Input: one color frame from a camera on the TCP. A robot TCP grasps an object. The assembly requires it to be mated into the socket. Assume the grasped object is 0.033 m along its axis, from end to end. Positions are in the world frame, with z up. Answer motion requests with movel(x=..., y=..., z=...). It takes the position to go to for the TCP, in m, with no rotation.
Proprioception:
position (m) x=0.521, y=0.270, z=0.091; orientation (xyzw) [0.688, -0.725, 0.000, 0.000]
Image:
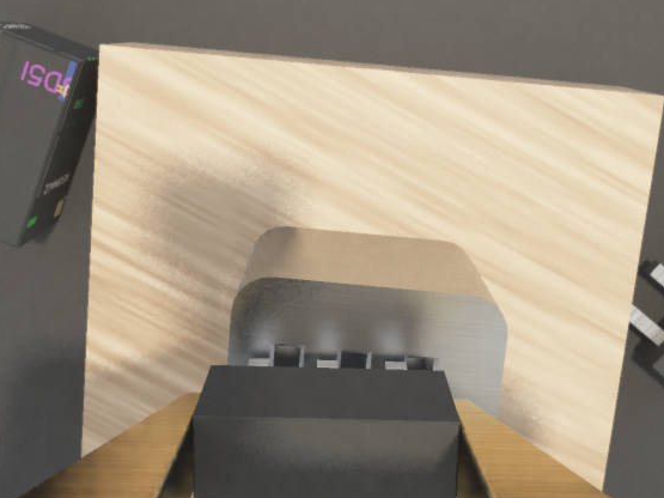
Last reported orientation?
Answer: [0.688, -0.725, 0.000, 0.000]
